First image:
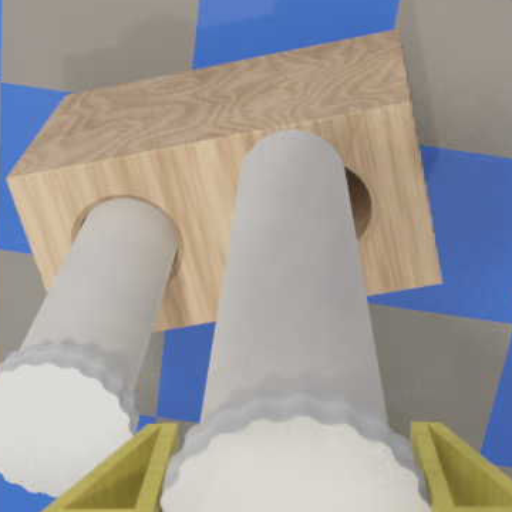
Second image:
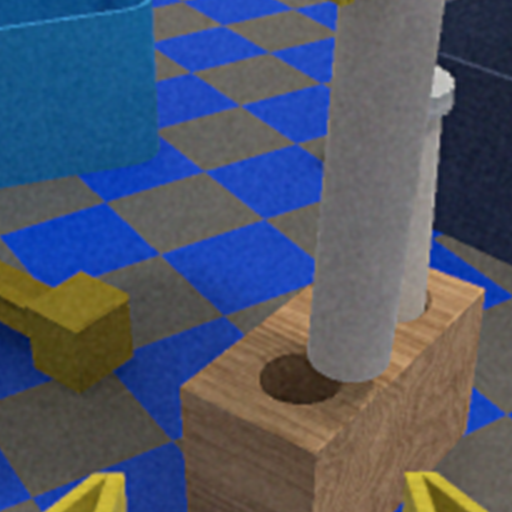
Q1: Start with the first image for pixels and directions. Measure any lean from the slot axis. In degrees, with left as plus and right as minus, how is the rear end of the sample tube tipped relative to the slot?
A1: -2°
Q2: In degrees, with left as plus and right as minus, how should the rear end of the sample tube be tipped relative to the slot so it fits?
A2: +2°
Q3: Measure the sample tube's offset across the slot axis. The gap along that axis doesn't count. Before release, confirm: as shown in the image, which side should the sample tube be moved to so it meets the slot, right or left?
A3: Right
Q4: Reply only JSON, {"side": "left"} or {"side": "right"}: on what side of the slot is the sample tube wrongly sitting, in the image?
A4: {"side": "left"}
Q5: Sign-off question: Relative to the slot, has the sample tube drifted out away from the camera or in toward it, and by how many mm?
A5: In toward the camera, 10.4 mm
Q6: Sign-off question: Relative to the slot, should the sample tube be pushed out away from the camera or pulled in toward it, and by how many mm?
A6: Out away from the camera, 10.4 mm
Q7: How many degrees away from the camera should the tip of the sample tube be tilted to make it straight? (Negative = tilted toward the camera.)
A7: -7°
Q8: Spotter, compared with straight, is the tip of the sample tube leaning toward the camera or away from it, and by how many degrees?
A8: Away from the camera, 7°
